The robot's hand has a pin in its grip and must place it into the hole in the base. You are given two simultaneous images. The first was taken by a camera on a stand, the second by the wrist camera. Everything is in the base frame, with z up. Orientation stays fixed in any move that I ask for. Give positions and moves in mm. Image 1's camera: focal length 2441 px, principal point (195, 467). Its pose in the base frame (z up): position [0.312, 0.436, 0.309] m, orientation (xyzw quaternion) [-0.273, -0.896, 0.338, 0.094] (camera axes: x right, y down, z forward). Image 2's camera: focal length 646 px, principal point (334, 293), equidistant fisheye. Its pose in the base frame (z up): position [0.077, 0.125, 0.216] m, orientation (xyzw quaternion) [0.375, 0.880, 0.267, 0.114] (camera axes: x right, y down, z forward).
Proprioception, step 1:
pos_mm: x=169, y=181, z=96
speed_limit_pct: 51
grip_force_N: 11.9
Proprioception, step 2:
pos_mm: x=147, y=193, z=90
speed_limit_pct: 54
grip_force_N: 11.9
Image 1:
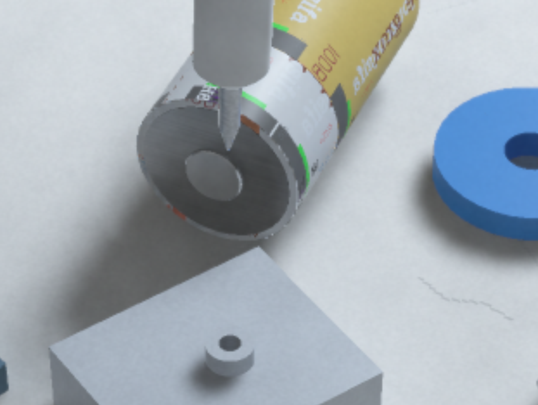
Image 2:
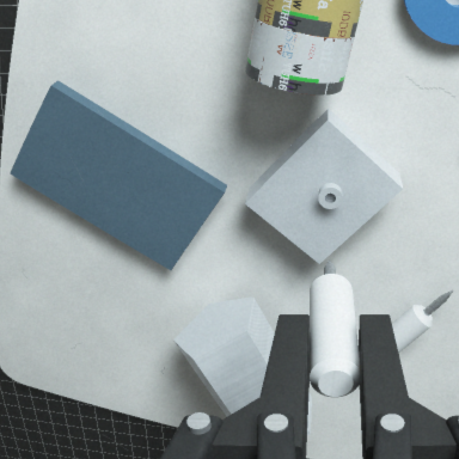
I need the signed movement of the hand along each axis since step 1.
x=-22, y=12, z=-6
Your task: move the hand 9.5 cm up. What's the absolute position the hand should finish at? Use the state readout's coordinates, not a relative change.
x=147, y=193, z=185
